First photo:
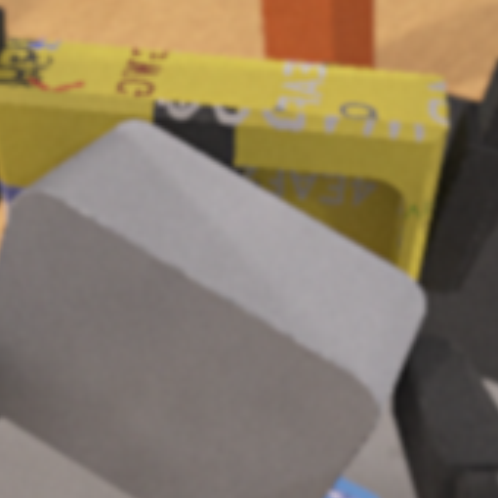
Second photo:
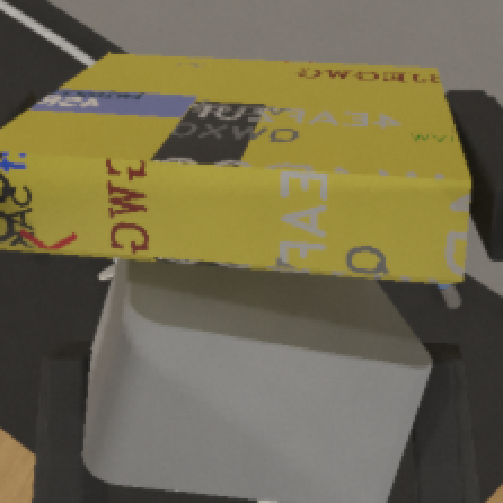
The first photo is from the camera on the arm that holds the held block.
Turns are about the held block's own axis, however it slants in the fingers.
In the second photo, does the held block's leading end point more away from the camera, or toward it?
toward

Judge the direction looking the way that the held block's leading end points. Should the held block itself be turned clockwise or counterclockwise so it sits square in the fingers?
counterclockwise
